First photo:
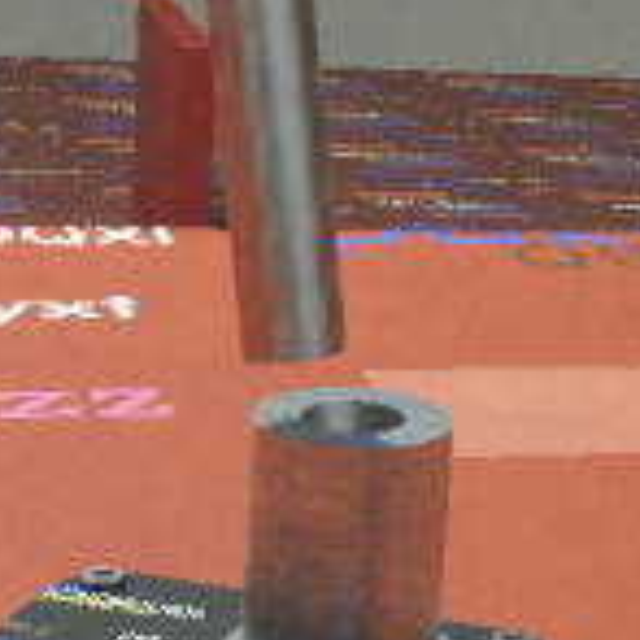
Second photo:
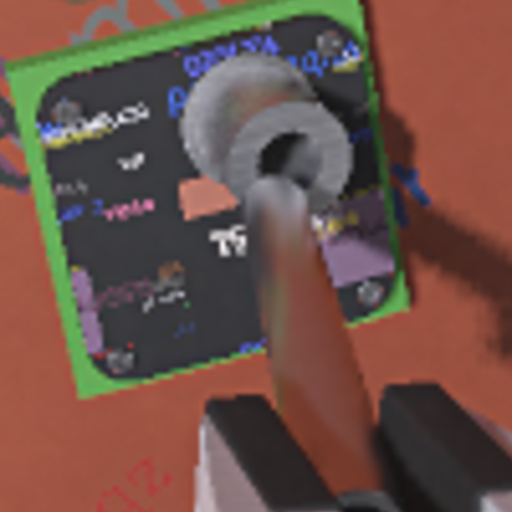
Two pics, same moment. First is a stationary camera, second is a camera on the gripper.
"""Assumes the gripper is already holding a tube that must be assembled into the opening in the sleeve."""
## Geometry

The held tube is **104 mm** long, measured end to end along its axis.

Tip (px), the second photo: (273, 208)
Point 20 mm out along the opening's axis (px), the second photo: (324, 201)

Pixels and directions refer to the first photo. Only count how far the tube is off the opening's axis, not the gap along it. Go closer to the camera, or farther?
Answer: Farther.

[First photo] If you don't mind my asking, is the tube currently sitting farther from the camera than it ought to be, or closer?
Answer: closer

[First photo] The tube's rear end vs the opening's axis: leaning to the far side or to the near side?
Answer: Far side

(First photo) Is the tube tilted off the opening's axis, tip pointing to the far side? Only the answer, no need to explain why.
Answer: No
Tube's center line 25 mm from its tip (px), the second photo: (287, 263)
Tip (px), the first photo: (294, 353)

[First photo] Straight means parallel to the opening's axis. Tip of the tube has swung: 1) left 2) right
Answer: 2

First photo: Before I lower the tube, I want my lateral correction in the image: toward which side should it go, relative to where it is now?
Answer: The right.

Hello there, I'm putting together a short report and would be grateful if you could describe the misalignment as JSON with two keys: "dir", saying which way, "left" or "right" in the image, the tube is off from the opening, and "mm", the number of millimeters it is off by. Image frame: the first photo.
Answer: {"dir": "left", "mm": 6.4}
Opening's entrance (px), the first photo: (353, 416)
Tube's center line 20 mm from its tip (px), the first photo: (275, 159)
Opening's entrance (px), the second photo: (289, 164)
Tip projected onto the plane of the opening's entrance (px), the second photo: (261, 194)
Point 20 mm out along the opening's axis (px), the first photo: (364, 229)
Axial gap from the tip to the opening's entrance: 7.1 mm
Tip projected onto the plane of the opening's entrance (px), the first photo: (291, 419)

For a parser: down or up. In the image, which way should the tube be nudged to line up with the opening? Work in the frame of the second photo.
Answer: up

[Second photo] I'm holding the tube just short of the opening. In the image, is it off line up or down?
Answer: down

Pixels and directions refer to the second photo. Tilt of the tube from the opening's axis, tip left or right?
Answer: Right

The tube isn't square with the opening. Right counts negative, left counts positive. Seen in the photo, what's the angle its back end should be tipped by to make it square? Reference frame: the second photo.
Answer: -9.9°
